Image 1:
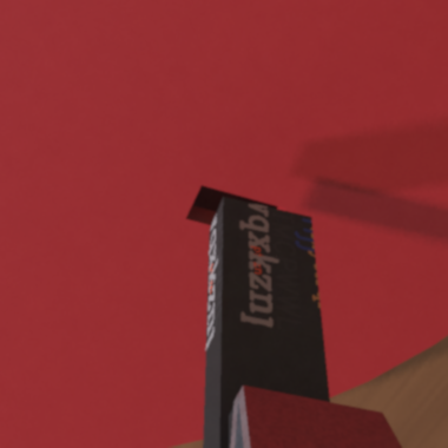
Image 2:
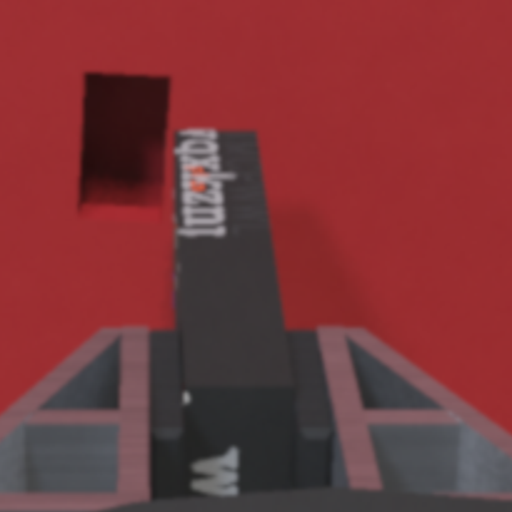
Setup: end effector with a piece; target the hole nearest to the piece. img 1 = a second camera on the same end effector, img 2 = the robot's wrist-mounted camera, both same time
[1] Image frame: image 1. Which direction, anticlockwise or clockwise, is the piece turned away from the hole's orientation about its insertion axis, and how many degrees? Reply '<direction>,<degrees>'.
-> anticlockwise,3
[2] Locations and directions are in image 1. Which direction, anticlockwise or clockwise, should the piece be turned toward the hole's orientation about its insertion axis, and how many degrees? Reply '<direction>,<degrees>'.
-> clockwise,3
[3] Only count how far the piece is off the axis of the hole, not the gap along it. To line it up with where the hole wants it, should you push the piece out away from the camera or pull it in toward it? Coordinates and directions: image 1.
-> Push out
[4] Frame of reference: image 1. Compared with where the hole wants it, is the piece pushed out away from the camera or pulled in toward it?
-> Pulled in
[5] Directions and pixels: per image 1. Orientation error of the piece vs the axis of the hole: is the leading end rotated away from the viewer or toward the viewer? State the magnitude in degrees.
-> 0°
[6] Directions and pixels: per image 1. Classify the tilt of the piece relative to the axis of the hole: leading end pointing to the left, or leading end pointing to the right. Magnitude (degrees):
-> 0°
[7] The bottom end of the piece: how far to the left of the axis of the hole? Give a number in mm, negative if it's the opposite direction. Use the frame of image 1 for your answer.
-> -3.8
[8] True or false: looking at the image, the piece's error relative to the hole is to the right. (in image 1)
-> True
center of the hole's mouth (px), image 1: (235, 213)
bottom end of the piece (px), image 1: (260, 223)
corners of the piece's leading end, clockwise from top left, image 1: (223, 196), (311, 216), (295, 248), (209, 229)
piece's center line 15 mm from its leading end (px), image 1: (263, 304)
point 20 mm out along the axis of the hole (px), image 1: (235, 314)
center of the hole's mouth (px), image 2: (123, 148)
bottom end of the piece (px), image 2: (214, 203)
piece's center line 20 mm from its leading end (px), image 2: (222, 306)
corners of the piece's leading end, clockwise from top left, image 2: (174, 130), (256, 130), (252, 273), (173, 273)
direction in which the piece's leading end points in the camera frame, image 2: [0.00, -0.42, 0.91]
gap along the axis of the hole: 9.3 mm
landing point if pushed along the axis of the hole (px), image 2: (210, 162)
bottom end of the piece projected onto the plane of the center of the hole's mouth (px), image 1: (258, 180)
